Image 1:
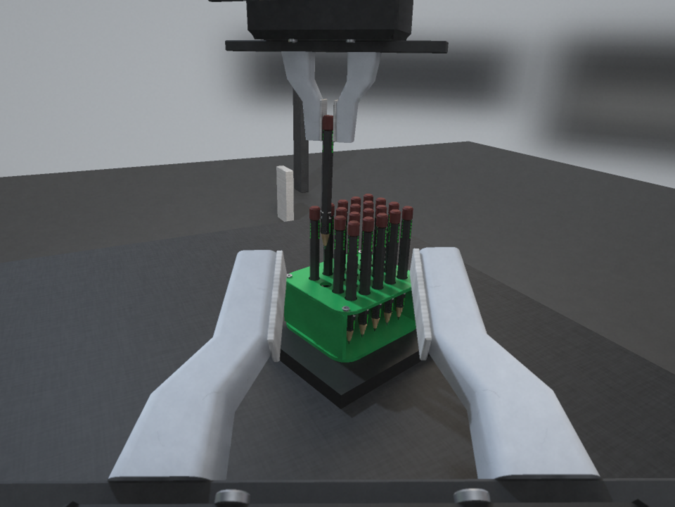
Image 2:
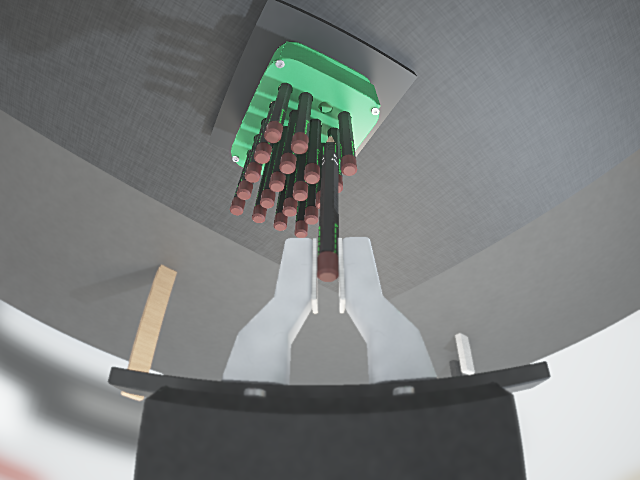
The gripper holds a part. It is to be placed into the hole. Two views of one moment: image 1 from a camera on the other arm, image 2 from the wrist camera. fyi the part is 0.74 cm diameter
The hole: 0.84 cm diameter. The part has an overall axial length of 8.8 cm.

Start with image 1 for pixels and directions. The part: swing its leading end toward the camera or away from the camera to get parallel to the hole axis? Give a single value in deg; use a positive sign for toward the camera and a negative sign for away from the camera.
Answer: 1
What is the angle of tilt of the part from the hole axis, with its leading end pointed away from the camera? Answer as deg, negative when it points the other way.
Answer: 1
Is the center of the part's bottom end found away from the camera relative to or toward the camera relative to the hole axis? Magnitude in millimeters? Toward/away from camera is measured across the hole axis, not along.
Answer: Away, 4.7 mm
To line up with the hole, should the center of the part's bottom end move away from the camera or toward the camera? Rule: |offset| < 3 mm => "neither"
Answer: Toward
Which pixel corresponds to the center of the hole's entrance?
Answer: (325, 284)
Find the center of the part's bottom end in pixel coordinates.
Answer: (324, 249)
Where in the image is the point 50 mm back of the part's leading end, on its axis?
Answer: (326, 177)
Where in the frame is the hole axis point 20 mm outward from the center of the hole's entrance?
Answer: (326, 258)
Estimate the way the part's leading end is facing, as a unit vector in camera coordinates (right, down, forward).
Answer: [-0.04, 0.91, 0.40]
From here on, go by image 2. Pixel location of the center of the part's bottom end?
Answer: (330, 135)
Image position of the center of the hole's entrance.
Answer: (325, 107)
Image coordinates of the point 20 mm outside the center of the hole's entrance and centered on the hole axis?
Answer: (325, 124)
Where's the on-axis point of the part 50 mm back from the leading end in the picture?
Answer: (329, 198)
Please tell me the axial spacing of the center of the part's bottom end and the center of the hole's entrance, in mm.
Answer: 24.6 mm
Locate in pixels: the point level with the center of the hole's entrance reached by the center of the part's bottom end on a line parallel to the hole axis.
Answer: (330, 114)
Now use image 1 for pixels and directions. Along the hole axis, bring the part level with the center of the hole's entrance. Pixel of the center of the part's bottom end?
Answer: (324, 281)
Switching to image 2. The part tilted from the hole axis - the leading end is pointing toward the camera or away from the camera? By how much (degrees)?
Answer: Away, 1°
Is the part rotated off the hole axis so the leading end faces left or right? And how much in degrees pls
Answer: Right, 1°
